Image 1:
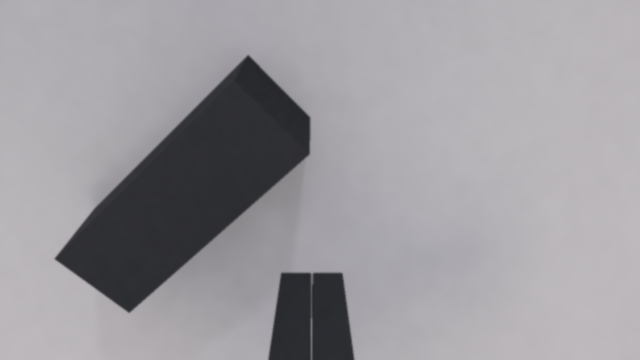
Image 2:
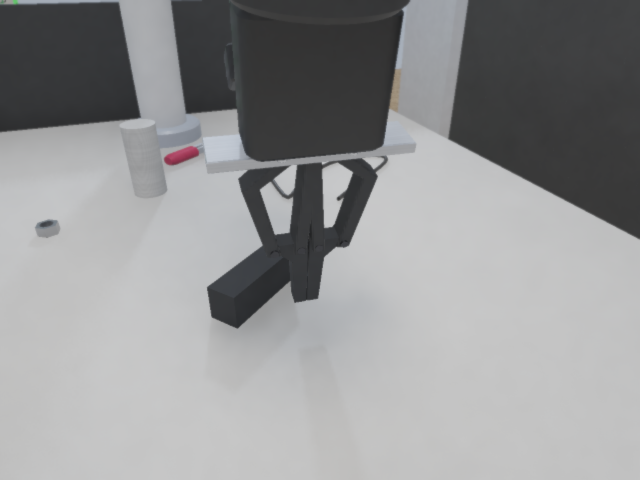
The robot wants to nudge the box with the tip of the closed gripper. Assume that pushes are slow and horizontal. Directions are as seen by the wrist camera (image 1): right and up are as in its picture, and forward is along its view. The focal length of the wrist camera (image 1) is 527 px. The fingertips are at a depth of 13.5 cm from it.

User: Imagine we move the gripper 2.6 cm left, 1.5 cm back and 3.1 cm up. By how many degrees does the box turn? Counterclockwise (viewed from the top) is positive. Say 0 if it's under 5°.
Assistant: 35

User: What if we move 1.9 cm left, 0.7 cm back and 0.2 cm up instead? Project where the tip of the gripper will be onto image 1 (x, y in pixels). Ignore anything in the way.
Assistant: (233, 282)
